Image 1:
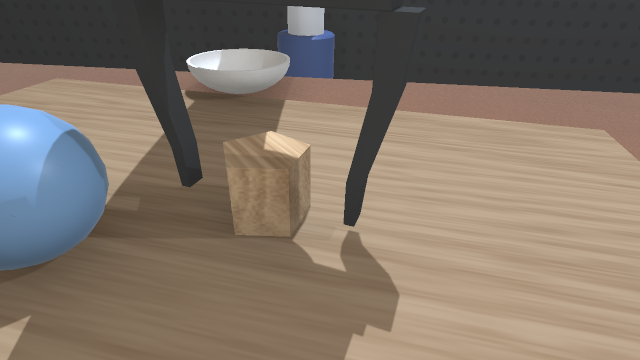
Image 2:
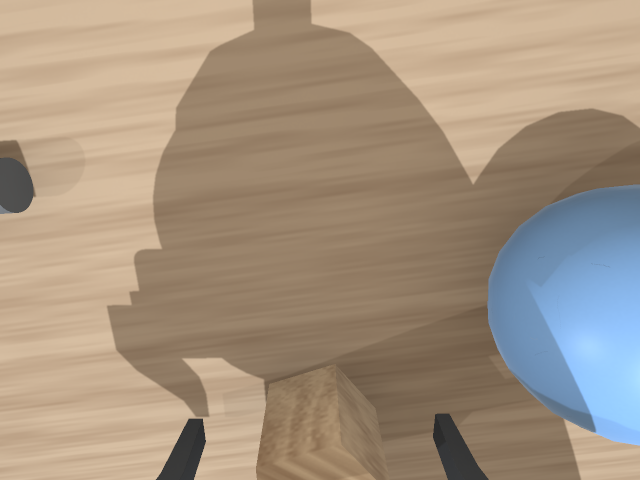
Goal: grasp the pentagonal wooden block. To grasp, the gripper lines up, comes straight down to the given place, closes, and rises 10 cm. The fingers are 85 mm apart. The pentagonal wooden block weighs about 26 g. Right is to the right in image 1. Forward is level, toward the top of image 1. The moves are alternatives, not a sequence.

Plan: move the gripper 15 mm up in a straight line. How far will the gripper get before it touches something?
All the way

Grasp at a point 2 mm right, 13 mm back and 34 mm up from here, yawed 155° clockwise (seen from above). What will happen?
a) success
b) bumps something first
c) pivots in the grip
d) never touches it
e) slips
d

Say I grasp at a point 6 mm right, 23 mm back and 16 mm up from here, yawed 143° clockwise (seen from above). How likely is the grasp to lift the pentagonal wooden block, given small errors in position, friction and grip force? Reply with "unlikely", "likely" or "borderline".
unlikely

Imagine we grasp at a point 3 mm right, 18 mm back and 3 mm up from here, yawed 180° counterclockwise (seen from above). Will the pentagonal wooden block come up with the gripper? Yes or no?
No

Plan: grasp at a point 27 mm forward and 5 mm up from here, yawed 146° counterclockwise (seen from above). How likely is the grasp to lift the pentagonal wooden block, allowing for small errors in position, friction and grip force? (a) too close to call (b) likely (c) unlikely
c

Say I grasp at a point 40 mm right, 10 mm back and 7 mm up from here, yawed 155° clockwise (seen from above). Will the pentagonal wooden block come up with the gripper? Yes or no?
No

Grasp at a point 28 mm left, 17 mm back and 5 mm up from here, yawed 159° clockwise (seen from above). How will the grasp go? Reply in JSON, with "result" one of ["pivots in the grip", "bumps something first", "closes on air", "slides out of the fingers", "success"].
{"result": "bumps something first"}

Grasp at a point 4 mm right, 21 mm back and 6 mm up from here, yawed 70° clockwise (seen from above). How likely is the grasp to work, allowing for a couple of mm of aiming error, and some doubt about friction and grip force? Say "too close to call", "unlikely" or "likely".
too close to call

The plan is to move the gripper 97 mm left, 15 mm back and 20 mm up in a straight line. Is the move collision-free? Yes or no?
No

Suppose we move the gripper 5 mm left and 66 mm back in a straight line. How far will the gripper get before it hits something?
All the way

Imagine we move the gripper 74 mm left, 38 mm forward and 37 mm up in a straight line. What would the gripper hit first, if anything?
The pentagonal wooden block
